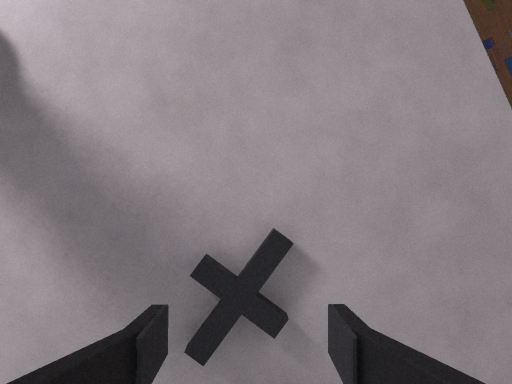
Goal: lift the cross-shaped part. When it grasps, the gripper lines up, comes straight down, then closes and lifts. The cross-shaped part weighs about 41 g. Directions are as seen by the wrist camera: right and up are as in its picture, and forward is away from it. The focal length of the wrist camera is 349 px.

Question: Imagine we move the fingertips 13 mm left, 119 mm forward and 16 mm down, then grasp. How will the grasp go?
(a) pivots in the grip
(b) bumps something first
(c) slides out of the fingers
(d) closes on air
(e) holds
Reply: e
